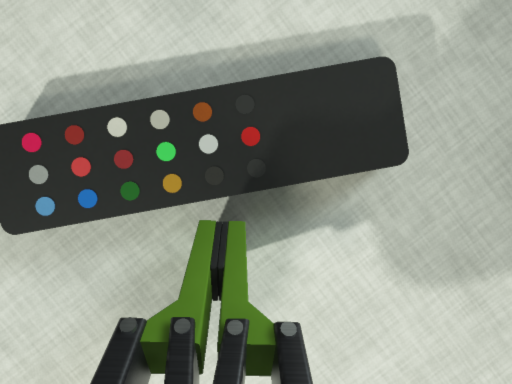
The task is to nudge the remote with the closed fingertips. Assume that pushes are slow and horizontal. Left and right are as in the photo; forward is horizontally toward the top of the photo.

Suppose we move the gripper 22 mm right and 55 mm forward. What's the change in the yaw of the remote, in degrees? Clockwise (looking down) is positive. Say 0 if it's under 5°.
-26

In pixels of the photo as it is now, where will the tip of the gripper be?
[278, 102]

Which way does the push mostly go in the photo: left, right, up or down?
up
